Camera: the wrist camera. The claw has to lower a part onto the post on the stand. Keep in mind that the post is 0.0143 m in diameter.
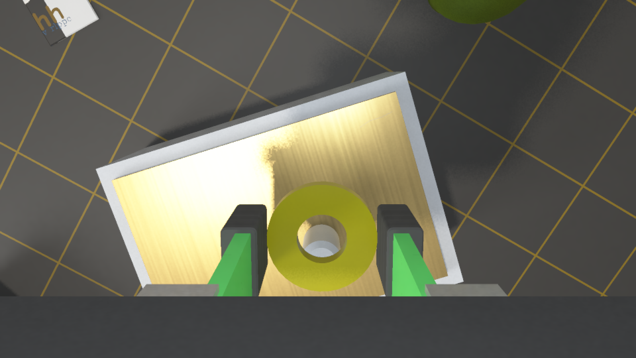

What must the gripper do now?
Move the part 1.38 cm away from the camera. Then push it straight on.
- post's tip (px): [321, 261]
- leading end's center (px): [322, 233]
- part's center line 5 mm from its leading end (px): [322, 238]
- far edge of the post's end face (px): [321, 275]
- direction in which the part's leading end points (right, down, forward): [0.01, -0.18, 0.98]
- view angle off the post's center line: 20°
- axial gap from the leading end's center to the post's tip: 1.19 cm
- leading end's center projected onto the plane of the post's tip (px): [322, 223]
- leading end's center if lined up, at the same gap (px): [321, 273]
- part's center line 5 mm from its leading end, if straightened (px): [322, 238]
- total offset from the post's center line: 1.38 cm
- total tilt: 1°
